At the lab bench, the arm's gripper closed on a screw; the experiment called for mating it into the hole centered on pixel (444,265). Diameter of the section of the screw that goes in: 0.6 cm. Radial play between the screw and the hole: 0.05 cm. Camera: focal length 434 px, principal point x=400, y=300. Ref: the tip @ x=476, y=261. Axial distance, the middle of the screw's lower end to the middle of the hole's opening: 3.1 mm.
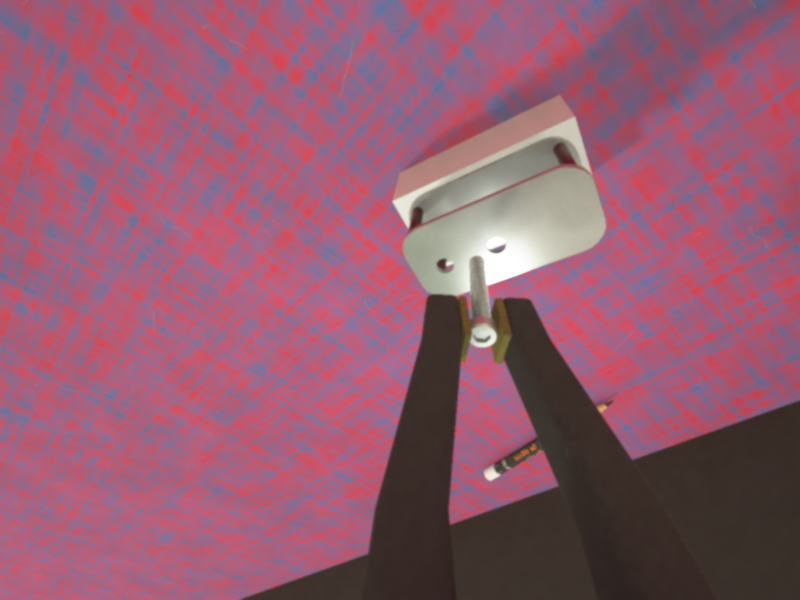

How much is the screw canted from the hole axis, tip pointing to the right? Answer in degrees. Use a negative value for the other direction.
0
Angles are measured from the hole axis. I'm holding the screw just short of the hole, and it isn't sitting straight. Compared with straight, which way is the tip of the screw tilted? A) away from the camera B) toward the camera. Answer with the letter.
A
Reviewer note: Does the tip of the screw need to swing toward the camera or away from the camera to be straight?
The tip needs to swing 2° toward the camera.
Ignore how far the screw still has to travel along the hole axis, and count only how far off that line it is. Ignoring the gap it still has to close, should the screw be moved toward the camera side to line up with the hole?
No
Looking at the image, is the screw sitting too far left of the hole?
No
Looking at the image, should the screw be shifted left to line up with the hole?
Yes
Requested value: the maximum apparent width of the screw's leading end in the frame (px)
16 px
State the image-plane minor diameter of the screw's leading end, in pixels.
13 px
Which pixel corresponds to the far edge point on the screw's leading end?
x=476, y=268
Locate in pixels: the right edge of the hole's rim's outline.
x=453, y=265
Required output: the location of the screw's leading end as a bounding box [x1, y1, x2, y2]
[469, 255, 484, 268]
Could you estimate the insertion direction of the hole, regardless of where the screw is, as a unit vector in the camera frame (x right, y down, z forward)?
[0.10, -0.62, 0.77]
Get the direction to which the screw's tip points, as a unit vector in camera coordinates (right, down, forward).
[0.10, -0.59, 0.80]
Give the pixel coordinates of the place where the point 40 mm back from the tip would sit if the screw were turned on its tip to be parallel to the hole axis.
x=481, y=336
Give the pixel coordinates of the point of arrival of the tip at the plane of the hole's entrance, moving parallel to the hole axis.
x=476, y=257
